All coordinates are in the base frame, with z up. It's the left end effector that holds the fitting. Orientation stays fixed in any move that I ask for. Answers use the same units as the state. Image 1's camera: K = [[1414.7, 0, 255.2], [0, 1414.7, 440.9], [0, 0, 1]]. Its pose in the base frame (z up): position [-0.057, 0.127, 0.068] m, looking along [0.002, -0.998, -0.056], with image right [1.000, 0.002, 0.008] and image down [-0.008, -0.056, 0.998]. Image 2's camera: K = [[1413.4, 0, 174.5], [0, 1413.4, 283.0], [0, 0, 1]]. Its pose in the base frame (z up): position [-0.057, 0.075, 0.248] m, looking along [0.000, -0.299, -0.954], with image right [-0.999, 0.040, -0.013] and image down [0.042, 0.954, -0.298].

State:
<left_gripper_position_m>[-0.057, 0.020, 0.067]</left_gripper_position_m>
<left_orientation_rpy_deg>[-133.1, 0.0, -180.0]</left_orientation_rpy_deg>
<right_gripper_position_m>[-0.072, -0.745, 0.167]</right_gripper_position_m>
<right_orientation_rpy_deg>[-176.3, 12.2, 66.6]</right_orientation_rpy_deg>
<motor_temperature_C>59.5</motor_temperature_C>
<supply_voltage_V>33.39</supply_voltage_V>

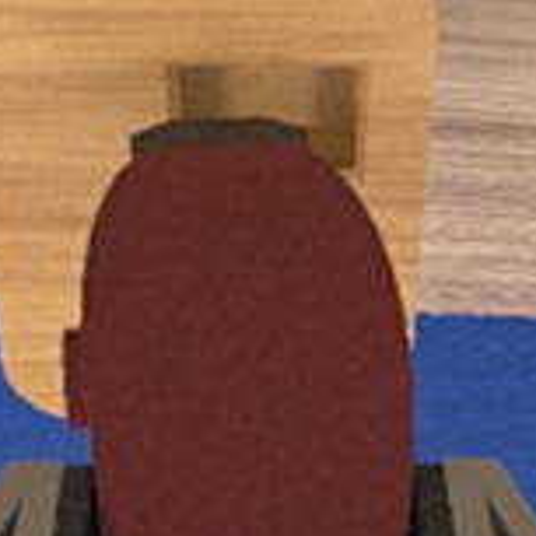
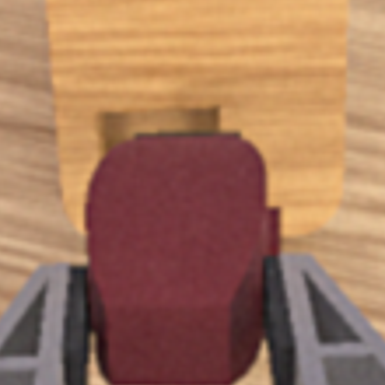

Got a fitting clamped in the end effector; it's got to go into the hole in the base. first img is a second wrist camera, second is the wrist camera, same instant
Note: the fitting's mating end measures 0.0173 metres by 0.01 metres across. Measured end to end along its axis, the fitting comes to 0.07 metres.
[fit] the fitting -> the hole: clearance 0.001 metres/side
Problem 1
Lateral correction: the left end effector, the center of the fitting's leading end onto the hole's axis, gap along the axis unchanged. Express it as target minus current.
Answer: [0.005, 0.000, 0.000]
